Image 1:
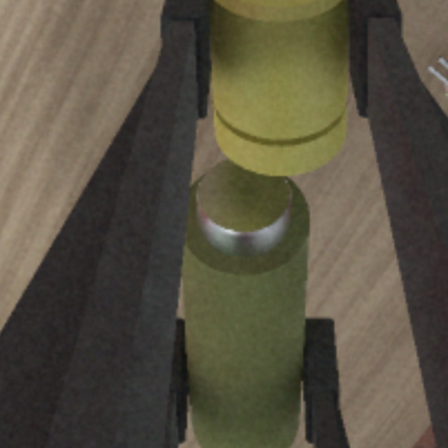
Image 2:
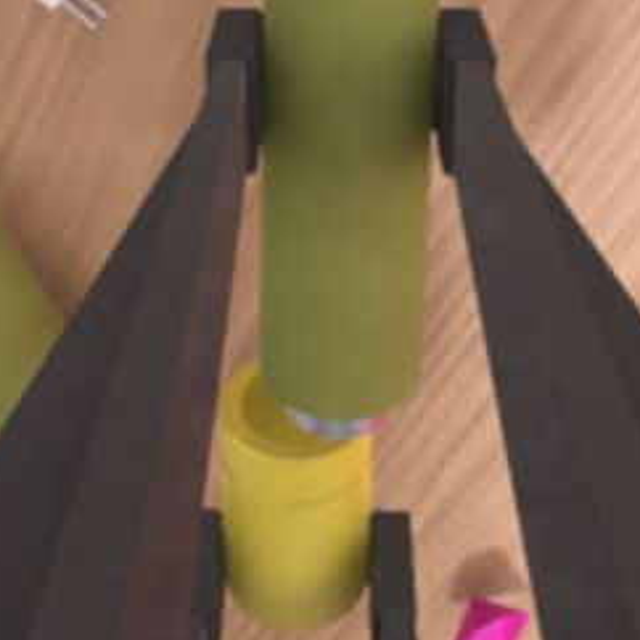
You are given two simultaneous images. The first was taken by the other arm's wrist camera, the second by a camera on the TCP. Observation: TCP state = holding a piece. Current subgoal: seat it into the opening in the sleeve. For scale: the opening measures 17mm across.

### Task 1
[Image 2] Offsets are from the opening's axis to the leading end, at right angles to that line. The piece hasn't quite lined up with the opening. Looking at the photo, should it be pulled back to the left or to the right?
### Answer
It should be pulled back to the left.

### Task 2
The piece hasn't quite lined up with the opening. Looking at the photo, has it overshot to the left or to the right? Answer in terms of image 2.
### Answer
It has overshot to the right.

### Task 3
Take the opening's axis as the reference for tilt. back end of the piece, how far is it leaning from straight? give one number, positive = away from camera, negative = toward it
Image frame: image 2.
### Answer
+4°

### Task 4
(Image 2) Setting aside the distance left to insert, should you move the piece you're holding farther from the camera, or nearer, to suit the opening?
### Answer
Farther

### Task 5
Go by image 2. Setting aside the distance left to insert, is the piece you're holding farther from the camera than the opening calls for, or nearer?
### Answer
Nearer
